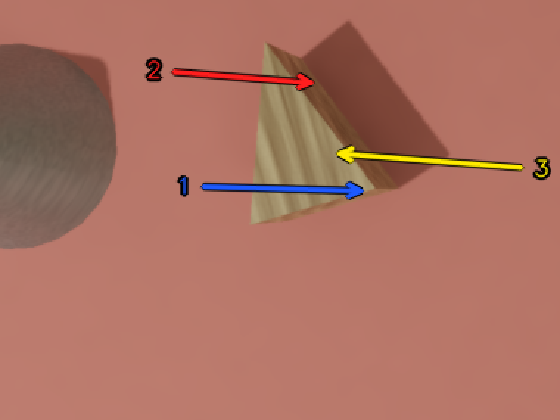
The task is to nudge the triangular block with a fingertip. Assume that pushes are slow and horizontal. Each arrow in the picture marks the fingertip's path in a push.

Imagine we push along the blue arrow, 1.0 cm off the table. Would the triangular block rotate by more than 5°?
Yes.
